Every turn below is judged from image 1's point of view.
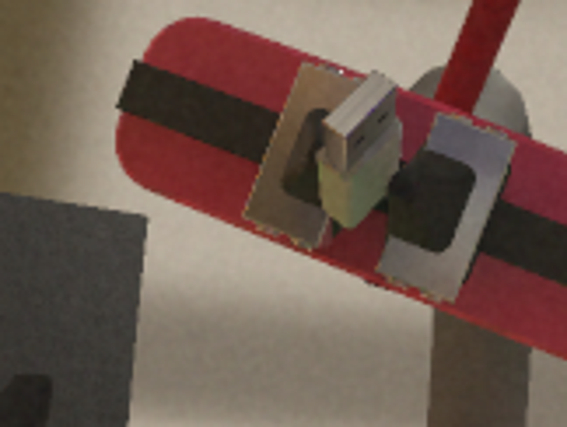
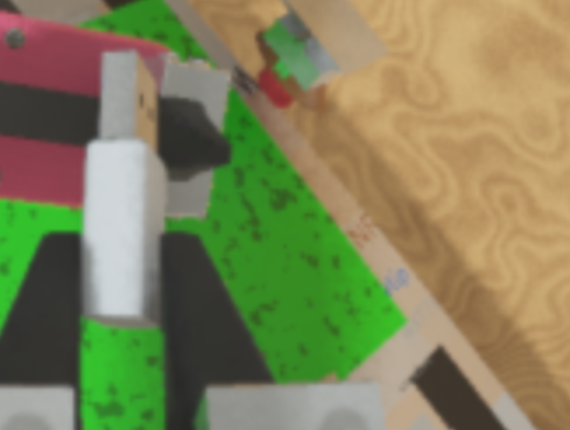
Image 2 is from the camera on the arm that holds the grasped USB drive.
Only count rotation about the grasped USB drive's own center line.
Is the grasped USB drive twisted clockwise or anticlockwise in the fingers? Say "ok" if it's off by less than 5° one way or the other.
Clockwise

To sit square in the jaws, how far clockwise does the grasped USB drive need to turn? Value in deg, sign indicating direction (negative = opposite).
-18

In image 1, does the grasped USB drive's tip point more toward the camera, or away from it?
Toward
